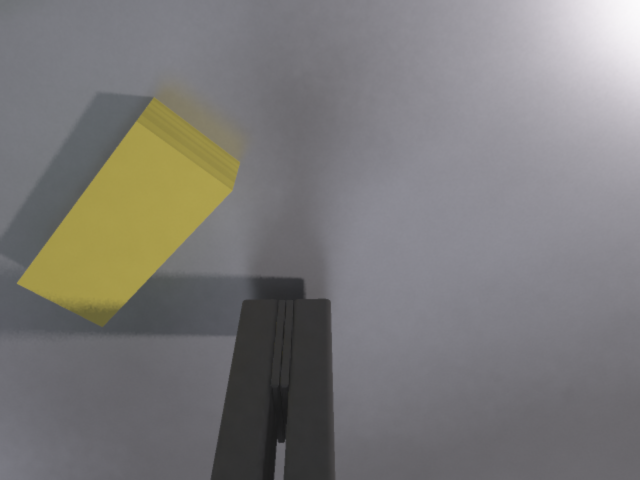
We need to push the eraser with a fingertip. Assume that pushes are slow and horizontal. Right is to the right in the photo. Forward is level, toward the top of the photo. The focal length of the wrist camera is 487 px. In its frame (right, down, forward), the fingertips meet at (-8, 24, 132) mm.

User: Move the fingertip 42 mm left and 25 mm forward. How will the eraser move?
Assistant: It slides, and turns clockwise by about 40° (seen from above).

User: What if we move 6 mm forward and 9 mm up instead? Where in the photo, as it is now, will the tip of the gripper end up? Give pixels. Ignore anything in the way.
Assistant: (285, 339)

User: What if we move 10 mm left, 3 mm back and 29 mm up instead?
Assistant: (239, 432)

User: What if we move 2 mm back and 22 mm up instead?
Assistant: (284, 405)

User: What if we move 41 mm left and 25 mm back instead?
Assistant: (157, 386)
